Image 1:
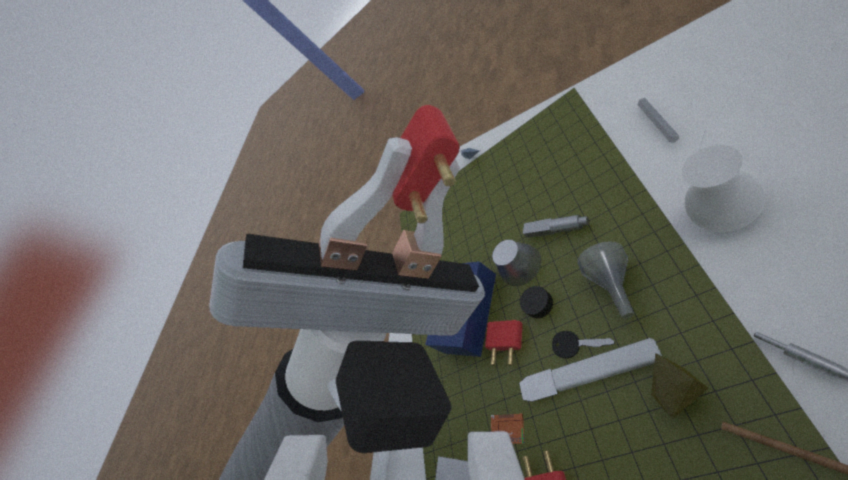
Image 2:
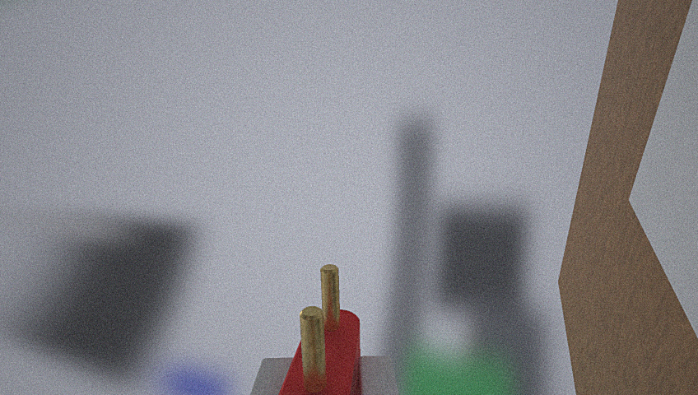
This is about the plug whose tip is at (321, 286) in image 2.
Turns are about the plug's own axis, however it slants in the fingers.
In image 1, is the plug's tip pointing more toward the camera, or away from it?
toward

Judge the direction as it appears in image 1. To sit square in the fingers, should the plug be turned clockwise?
no

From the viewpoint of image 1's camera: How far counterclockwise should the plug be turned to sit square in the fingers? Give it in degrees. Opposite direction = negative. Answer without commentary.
8

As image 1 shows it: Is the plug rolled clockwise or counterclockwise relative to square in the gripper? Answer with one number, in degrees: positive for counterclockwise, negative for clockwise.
-8
